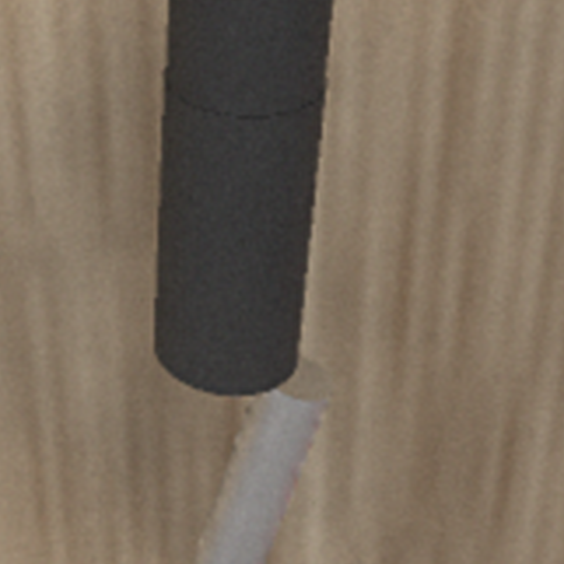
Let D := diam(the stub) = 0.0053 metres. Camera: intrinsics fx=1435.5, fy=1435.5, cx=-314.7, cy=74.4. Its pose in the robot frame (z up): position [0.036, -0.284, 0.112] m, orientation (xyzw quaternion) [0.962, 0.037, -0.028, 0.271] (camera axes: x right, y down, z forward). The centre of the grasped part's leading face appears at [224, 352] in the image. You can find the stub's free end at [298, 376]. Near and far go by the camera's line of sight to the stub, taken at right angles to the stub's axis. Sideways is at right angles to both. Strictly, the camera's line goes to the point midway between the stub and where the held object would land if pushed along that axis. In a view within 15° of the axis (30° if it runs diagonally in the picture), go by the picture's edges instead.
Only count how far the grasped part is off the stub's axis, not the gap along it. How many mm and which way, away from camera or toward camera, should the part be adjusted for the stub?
6.1 mm away from the camera.
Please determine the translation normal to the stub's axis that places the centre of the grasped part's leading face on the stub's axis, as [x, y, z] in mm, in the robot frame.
[7.5, 0.0, -3.2]
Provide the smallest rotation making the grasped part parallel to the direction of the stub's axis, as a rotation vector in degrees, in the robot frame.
[1, 0, -11]
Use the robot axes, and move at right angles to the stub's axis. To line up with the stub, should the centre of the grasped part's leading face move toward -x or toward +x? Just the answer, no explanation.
+x
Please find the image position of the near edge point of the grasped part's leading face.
[208, 396]
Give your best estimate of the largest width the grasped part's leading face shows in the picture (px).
146 px
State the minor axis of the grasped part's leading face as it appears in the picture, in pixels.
90 px
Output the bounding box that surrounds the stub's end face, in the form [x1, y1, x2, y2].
[262, 353, 334, 401]
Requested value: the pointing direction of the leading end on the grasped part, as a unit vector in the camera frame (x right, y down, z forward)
[0.13, 0.86, 0.50]
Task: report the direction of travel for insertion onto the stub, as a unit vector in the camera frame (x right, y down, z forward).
[-0.06, 0.85, 0.52]
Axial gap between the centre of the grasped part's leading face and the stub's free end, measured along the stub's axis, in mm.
4.5 mm
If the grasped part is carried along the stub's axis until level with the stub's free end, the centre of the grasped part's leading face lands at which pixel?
[209, 397]
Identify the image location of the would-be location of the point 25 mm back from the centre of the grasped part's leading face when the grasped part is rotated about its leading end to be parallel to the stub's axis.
[322, 58]
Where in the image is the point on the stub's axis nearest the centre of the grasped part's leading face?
[314, 332]
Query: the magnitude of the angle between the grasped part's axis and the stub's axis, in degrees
11°
